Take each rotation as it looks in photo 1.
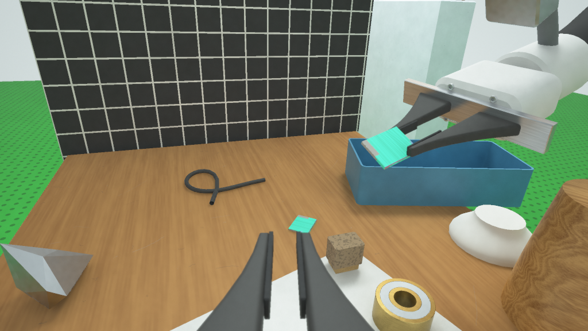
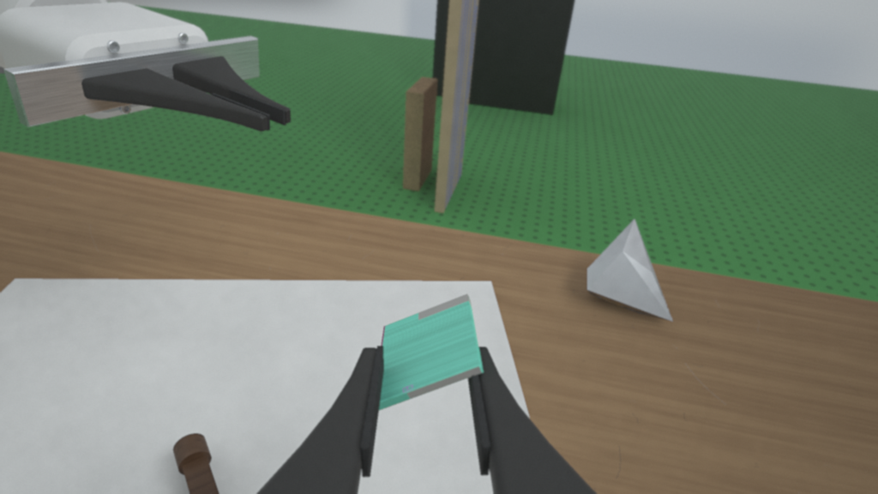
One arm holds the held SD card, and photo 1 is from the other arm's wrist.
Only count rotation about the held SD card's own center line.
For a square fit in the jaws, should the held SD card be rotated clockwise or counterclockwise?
Counterclockwise
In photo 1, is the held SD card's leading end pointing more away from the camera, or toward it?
Toward
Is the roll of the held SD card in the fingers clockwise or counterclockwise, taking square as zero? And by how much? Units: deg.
23° clockwise
